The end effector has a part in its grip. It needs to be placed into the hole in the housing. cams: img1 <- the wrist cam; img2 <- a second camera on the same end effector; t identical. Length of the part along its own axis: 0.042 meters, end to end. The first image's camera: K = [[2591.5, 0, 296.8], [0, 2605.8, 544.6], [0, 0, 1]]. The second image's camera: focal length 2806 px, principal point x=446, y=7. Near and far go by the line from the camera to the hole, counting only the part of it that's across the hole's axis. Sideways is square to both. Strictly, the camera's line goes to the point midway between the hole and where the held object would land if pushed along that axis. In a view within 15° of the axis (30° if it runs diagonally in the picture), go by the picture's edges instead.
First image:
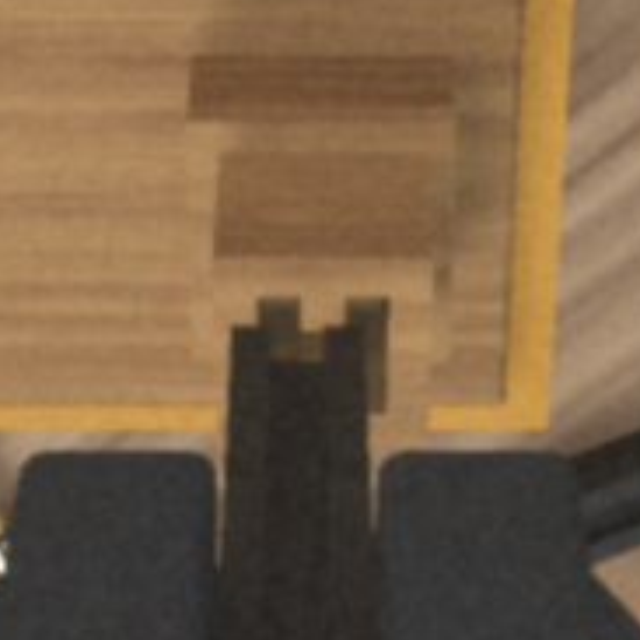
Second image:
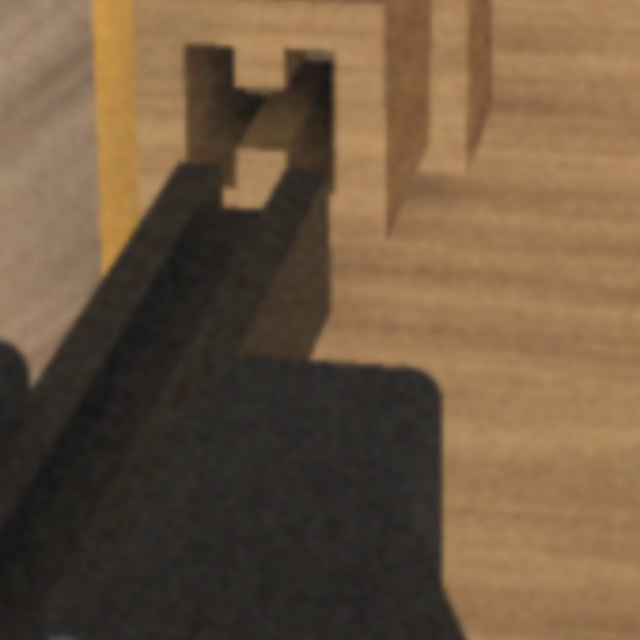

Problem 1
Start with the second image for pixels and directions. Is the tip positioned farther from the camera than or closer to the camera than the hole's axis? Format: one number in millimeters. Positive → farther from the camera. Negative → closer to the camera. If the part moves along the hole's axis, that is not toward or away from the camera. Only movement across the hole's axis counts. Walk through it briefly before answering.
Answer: The second image: tip at x=257, y=233, hole at x=260, y=119
The first image: tip at x=297, y=379, hole at x=322, y=356
Let g be the gap along the axis, d the offset away from the second image's camera, and s the offset to the right in the second image
s ≈ 2.6 mm
In the second image it looks 4.7 mm out along the axis: 0.4 g + 0.91 d - 0.02 s = 4.7
In the first image it looks 1.2 mm out along the axis: 0.47 g - 0.77 d - 0.44 s = 1.2
Solving: g = 7.9 mm, d = 1.8 mm
Final answer: 1.8
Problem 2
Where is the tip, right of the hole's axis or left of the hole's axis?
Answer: Right
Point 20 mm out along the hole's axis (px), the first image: x=326, y=540
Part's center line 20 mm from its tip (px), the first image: x=297, y=577
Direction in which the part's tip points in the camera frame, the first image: [0.00, -0.53, 0.85]
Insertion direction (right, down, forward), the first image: [0.00, -0.53, 0.85]
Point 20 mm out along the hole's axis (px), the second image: x=162, y=281
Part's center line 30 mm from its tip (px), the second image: x=88, y=544
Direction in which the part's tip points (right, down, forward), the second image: [0.15, -0.31, 0.94]
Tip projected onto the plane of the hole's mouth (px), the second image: x=290, y=172
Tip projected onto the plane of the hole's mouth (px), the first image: x=297, y=314
